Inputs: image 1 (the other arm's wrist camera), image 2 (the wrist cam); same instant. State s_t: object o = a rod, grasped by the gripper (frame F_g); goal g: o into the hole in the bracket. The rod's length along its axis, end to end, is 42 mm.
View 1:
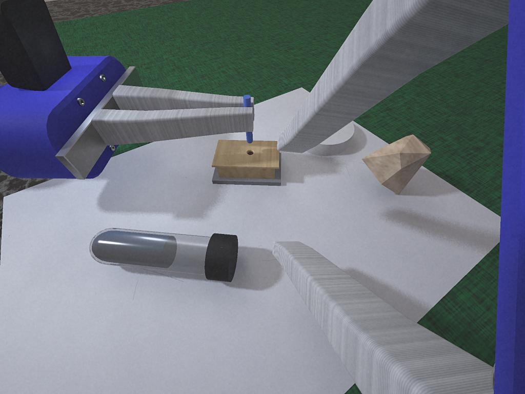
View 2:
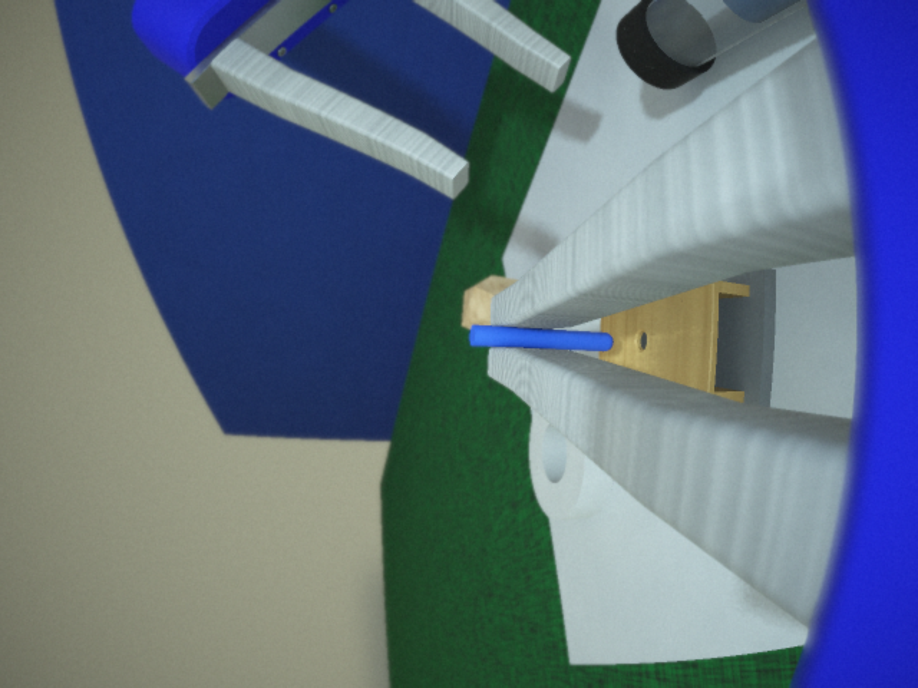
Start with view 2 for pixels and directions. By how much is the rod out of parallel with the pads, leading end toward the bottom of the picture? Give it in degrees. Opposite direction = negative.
0

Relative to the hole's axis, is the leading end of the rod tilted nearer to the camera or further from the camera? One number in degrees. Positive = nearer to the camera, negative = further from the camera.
0
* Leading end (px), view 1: (249, 142)
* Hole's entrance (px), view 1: (250, 152)
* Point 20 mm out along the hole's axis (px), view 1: (249, 134)
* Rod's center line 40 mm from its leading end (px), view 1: (246, 99)
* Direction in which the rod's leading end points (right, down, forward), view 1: [0.02, 0.60, 0.80]
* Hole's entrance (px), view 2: (640, 340)
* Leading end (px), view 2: (612, 342)
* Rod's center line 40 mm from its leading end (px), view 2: (480, 335)
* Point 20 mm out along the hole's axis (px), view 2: (582, 337)
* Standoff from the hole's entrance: 10.1 mm
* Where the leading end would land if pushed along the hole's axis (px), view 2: (640, 343)
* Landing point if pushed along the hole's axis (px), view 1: (250, 151)

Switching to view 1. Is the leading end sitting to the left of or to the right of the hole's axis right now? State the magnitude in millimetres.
Right, 0.1 mm
